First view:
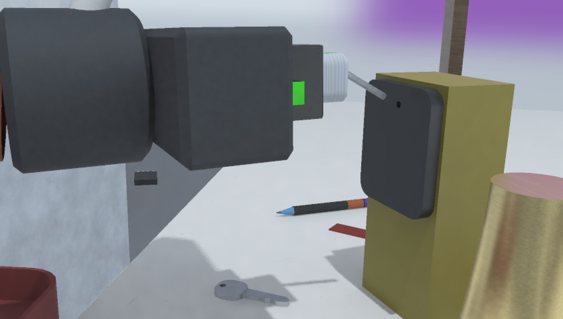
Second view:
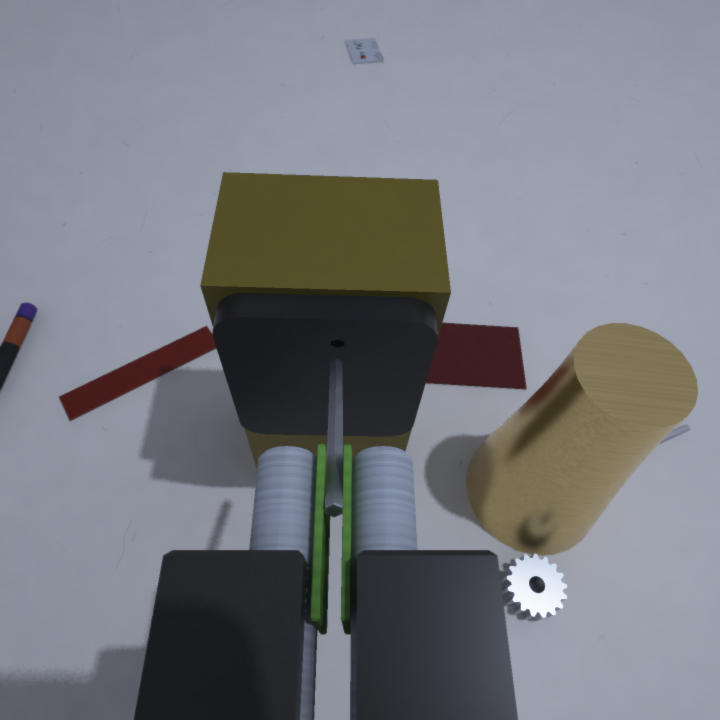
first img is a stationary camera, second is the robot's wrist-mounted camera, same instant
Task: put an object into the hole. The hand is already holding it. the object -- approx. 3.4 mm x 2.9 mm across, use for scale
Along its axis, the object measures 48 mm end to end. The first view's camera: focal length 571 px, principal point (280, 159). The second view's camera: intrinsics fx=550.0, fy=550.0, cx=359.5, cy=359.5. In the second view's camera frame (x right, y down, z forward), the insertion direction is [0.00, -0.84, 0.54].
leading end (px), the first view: (384, 96)
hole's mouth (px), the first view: (398, 104)
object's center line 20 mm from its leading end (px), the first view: (355, 79)
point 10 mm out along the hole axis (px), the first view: (382, 105)
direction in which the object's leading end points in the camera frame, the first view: [0.79, 0.38, 0.48]
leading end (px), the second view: (336, 364)
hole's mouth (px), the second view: (337, 343)
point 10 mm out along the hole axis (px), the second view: (336, 377)
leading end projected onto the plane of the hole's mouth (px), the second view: (337, 333)
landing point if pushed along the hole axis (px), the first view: (399, 96)
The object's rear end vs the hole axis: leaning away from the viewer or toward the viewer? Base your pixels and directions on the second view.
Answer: toward
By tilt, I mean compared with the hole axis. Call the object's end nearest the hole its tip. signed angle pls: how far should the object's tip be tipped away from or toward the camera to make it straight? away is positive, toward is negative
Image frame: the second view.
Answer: -28°
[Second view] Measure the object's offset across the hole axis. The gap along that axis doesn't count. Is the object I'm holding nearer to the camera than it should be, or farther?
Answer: It's nearer than it should be.
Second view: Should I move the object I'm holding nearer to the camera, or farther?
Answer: I should move it farther.
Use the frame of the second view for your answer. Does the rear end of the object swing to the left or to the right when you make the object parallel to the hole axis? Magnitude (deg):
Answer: 0 deg
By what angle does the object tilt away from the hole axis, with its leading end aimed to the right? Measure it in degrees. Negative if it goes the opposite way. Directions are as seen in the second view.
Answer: 0
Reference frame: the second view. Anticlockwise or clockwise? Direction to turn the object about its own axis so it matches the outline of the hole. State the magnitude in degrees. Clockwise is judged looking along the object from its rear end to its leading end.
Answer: Hard to tell from this view: probably between 19 deg clockwise and 12 deg anticlockwise. A closer look or another angle would help.
